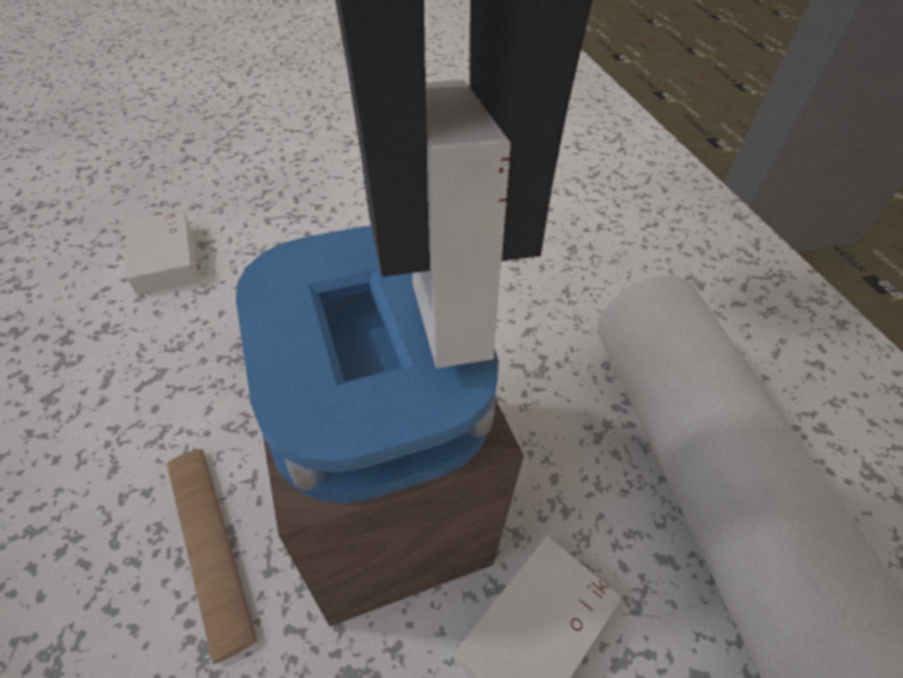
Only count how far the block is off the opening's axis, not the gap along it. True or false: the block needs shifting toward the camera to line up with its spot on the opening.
False

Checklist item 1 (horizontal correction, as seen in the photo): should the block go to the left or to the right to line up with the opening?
Left

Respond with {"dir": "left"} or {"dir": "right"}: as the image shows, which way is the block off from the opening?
{"dir": "right"}

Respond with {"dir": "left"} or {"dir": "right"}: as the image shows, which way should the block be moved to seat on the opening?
{"dir": "left"}

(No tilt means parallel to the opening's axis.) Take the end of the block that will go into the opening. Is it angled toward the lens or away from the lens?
Toward the lens

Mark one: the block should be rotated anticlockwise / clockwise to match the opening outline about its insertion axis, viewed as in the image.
anticlockwise

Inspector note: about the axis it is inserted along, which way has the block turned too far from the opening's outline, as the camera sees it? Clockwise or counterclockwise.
clockwise
